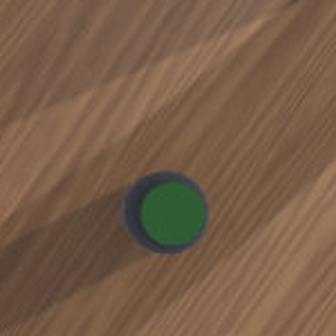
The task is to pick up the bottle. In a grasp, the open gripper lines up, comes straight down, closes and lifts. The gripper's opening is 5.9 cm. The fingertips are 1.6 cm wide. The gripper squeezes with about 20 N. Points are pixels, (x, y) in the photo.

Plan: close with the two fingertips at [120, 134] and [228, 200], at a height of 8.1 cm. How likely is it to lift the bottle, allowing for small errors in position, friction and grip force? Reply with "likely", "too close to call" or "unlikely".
unlikely
